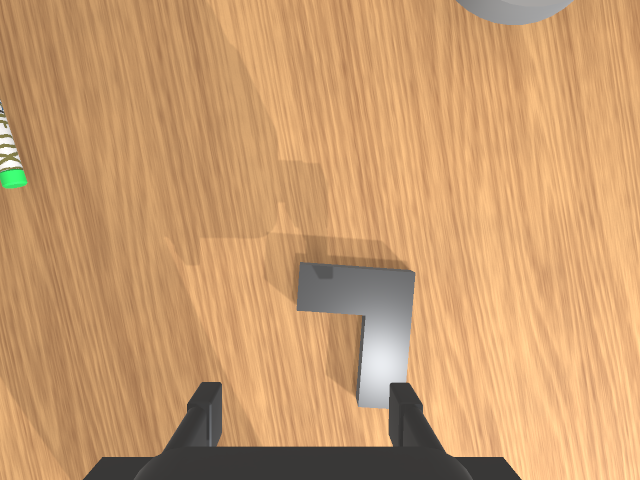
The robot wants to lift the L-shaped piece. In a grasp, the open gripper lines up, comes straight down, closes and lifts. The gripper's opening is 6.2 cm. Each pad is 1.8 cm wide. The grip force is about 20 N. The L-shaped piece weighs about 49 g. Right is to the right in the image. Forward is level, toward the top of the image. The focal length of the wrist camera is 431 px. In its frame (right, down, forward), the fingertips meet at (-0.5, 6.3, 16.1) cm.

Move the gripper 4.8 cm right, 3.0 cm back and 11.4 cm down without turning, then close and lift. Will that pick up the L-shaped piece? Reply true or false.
true

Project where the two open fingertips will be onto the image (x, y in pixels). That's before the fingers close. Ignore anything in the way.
(334, 375) and (430, 376)

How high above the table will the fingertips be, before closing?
0.8 cm

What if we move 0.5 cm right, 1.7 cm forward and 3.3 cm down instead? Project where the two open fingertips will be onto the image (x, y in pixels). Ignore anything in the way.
(248, 337) and (386, 338)

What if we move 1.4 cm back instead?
(222, 444) and (388, 444)

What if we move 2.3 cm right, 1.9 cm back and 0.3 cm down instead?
(284, 452) and (445, 452)

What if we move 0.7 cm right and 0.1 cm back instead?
(241, 411) and (407, 411)

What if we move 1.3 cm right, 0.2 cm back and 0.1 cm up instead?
(257, 415) and (424, 415)

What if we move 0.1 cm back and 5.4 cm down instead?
(243, 363) and (368, 364)

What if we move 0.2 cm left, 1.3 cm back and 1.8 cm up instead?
(206, 472) and (393, 472)
